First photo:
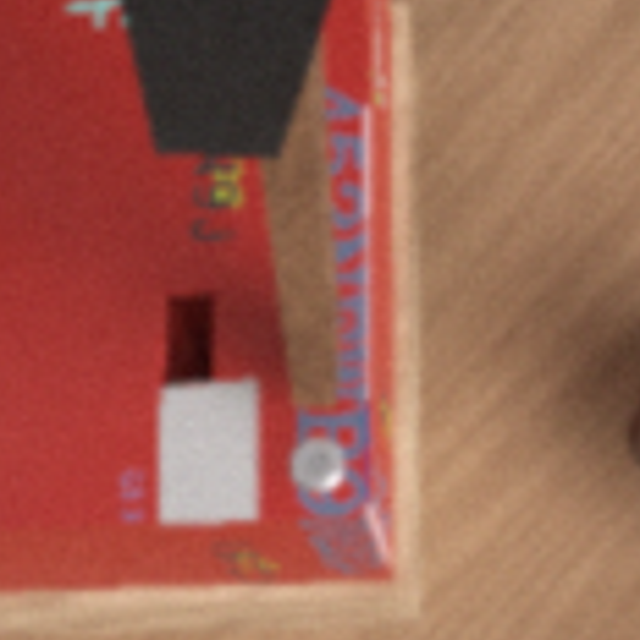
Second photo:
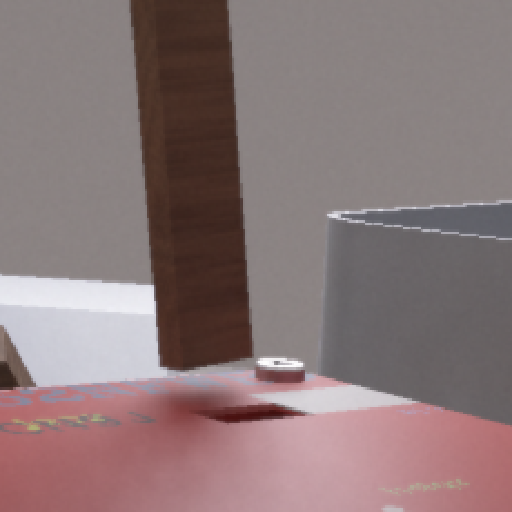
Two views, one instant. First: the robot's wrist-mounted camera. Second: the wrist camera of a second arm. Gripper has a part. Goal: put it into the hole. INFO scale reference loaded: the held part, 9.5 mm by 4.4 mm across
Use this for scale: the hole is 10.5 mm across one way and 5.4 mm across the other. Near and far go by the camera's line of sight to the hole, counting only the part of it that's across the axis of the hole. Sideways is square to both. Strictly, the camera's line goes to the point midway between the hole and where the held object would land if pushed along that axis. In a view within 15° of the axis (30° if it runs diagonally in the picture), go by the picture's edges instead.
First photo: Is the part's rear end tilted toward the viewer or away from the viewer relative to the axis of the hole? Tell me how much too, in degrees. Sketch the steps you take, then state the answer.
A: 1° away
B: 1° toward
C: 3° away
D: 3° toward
Lower end at [317, 367]
30 mm back along its center line: [302, 219]
If it were straight, that would be at [275, 253]
The difference has a component of 18.9 px away from the viewer
At about 10.41 px/mm, that's 18.9 / 10.41 = 1.8 mm
Its rear end leans asin(1.8 / 30) = 3° that way, so its lower end points toward the viewer
Answer: C

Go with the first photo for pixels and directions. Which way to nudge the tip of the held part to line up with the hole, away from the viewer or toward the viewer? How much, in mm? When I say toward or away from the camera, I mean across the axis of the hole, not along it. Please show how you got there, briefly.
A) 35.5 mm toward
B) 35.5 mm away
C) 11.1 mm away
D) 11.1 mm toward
The first photo: lower end at [317, 367], hole at [187, 337]
The second photo: lower end at [206, 362], hole at [252, 412]
Let g be the gap along the axis, d the offset away from the first photo's camera, and s the offset to the right in the first photo
s ≈ 11.2 mm
In the first photo it looks -9.9 mm out along the axis: 0.41 g + 0.91 d - 0.07 s = -9.9
In the second photo it looks 5.2 mm out along the axis: 0.98 g - 0.17 d + 0.08 s = 5.2
Solving: g = 2.5 mm, d = -11.1 mm
Answer: C
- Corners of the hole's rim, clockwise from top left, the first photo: [164, 294], [211, 290], [210, 380], [162, 383]
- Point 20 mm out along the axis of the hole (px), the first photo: [145, 265]
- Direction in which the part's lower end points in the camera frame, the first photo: [0.18, 0.26, 0.95]
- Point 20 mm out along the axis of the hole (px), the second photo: [264, 216]
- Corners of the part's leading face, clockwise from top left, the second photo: [159, 367], [229, 353], [253, 357], [182, 371]
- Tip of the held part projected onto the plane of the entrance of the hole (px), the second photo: [205, 384]
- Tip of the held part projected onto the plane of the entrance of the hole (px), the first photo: [320, 375]

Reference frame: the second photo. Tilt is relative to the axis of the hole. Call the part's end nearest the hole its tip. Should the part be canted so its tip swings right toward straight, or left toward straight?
Left

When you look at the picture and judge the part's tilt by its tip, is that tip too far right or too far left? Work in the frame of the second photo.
The tip is too far right.

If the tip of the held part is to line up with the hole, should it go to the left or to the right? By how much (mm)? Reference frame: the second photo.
Right, 5.1 mm
